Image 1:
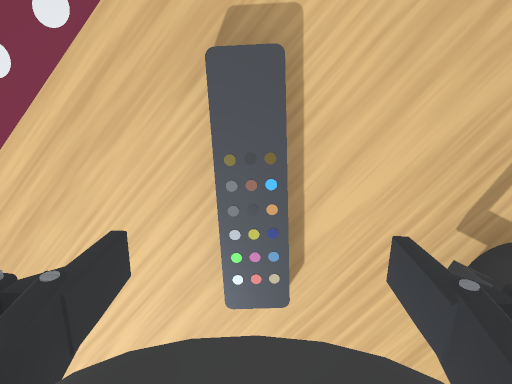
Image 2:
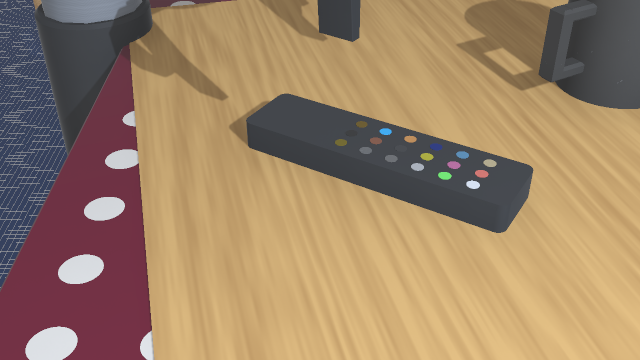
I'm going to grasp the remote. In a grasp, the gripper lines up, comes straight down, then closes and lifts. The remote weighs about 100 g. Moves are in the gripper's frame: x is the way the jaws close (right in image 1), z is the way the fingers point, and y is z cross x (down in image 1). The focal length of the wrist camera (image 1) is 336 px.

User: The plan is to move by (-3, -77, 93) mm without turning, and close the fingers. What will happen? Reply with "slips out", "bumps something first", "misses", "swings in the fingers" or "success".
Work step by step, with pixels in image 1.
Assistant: Open fingertips: (172, 58) and (341, 60)
Their height above the table: 7 mm
Way in: clear.
The fingers overlap it by 11 mm from their tips.
Width at the pads: 43 mm
Once gripped, the pads press on it head-on.
Weight: about 100 g
Center of mass: (252, 187), 77 mm horizontally from the middle of where it's gripped
The pads can hold that.
Answer: success

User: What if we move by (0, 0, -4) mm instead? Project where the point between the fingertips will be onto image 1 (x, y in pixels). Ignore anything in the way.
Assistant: (258, 262)

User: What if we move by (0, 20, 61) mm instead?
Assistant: (258, 237)
